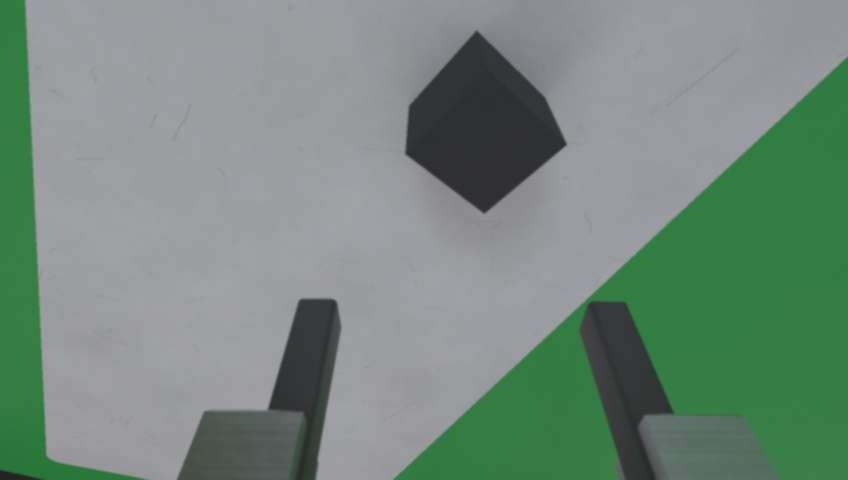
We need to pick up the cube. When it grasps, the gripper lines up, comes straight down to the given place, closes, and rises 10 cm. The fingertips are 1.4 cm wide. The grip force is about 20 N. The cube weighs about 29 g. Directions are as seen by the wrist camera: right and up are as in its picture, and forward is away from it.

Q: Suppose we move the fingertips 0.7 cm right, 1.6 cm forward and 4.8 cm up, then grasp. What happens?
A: It slips out as the fingers close.
